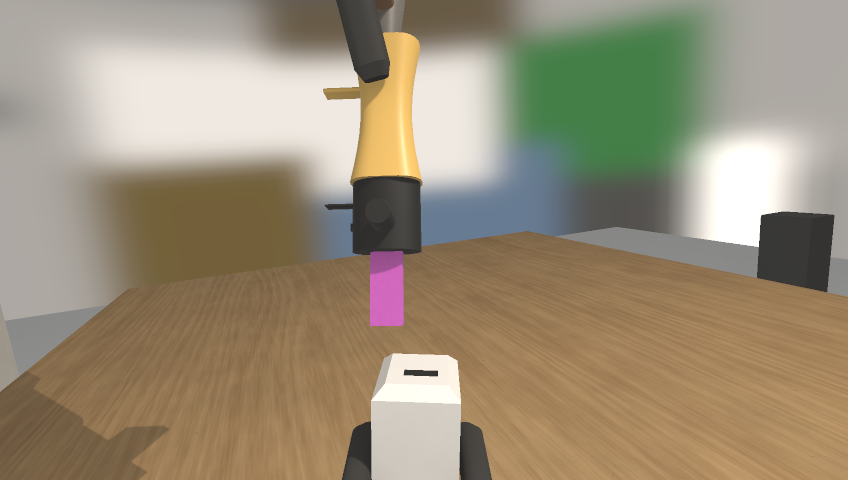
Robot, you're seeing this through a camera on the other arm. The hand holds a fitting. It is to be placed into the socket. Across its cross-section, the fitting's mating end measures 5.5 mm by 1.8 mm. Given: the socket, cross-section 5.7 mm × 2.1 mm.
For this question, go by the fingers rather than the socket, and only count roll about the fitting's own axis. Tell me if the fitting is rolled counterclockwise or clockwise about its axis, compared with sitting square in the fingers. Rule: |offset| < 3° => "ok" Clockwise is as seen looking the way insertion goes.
counterclockwise

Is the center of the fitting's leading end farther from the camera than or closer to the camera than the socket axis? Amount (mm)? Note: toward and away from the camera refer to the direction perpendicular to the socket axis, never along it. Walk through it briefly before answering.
Tip at (387, 325), socket at (420, 373)
Gap along the axis ≈ 8.0 mm
Pushed straight in, it lands at (387, 370)
Its miss has a component of 2.5 px farther from the camera
Scale that way ≈ 2.79 px/mm
Offset = 2.5 / 2.79 = 0.9 mm
Final answer: 0.9 mm farther

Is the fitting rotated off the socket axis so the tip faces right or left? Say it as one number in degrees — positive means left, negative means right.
-1

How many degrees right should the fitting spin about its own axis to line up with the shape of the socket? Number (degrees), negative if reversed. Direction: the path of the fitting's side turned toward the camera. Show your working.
Across its tip, its midline runs from (370, 326) to (403, 325)
Matched to the socket, that would run from (370, 326) to (403, 325)
So it's rolled about 0°
Final answer: 0

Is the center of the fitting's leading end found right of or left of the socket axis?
left

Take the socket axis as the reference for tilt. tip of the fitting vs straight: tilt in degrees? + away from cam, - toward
-19°

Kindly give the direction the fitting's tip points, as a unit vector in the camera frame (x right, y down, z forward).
[0.02, 0.99, -0.17]

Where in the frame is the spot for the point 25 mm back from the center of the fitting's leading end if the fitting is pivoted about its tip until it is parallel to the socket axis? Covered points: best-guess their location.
(387, 173)
